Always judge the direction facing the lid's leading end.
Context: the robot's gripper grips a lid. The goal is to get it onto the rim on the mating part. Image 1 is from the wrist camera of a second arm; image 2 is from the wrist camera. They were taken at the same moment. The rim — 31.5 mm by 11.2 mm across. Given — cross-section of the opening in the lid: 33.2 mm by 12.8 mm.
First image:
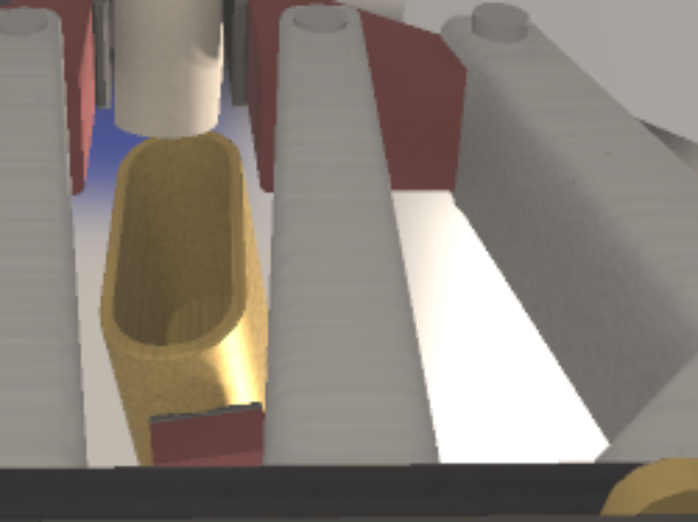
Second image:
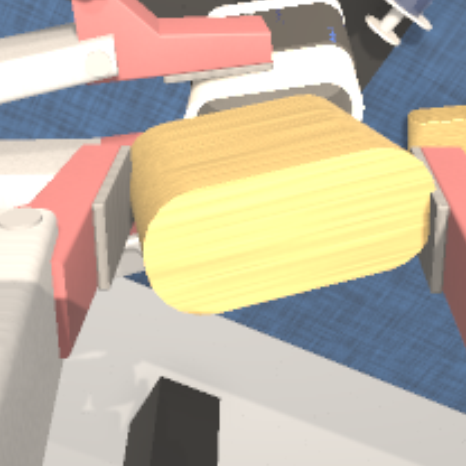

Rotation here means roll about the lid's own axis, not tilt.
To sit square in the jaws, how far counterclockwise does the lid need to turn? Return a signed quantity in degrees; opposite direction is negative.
9

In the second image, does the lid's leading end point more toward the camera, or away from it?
Away
